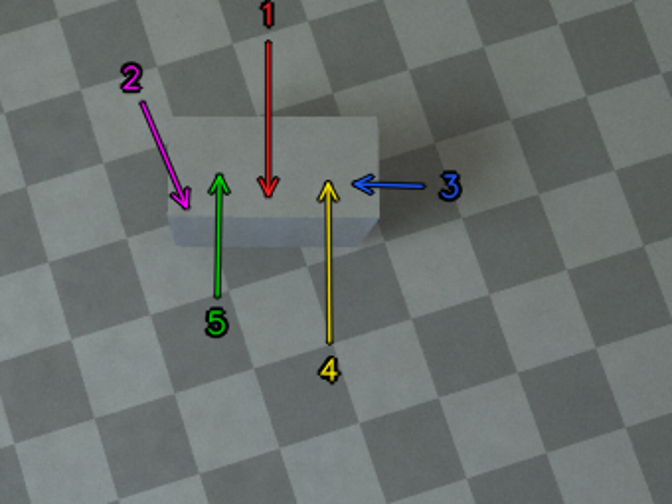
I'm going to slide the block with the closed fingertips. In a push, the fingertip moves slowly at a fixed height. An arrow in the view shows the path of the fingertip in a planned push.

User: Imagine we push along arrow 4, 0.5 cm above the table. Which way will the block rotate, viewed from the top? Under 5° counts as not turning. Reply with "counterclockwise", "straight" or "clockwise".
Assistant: counterclockwise
